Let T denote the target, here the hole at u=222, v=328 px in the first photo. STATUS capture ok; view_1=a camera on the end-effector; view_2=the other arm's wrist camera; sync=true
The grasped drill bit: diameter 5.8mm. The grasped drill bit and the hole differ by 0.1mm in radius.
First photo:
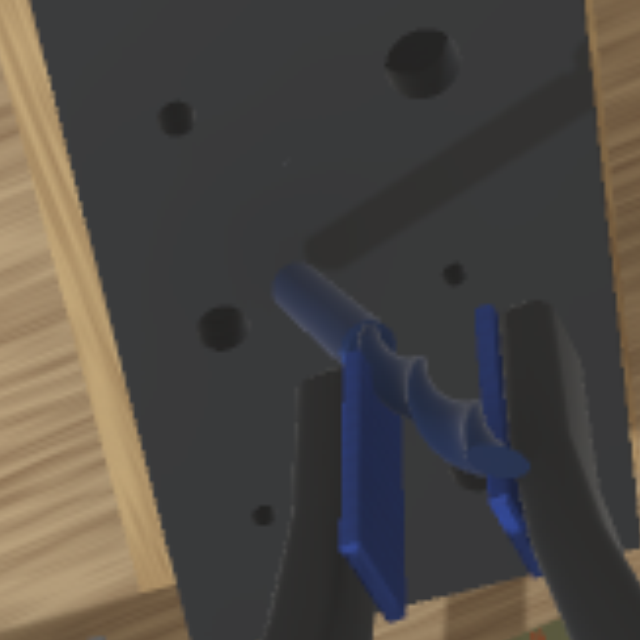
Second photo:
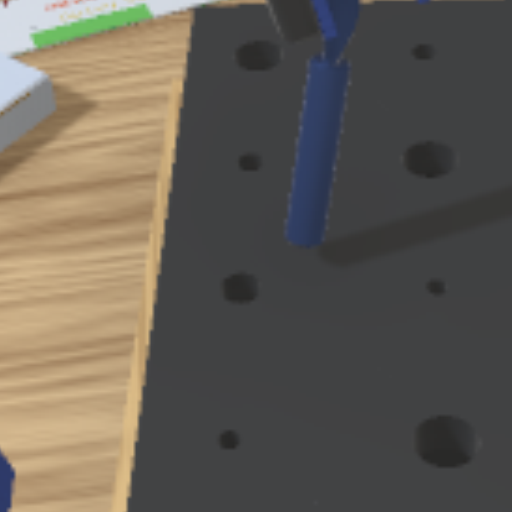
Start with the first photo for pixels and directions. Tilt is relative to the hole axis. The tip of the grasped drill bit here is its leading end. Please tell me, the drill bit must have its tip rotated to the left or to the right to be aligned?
To the right.
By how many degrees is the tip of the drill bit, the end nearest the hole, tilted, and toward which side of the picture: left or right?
10° to the left
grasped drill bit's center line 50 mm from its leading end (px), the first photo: [446, 416]
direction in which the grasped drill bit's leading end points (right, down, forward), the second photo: [-0.10, 0.92, 0.37]
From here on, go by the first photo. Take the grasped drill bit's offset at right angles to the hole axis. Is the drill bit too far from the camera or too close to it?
Too close to the camera, by 5.5 mm.
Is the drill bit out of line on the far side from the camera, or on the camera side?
On the camera side, 5.5 mm.
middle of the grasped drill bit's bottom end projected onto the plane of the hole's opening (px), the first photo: [290, 268]
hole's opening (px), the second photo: [241, 288]
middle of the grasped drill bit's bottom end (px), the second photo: [304, 240]
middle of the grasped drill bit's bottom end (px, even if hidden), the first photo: [295, 286]
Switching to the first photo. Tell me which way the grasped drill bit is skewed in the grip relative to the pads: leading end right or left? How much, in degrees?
left, 26°
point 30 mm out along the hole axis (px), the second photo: [225, 126]
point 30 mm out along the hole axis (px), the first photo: [257, 493]
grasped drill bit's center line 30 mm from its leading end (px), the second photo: [332, 45]
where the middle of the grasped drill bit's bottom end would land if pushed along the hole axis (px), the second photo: [305, 259]
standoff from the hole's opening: 3.8 mm
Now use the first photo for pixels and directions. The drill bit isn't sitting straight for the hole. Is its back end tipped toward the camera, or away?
Toward
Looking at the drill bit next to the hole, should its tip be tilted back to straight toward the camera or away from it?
Its tip should be tilted back toward the camera.
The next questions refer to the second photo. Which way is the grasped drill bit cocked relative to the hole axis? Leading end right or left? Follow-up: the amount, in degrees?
left, 11°
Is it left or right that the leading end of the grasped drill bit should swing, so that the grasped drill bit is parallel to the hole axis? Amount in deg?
right, 11°
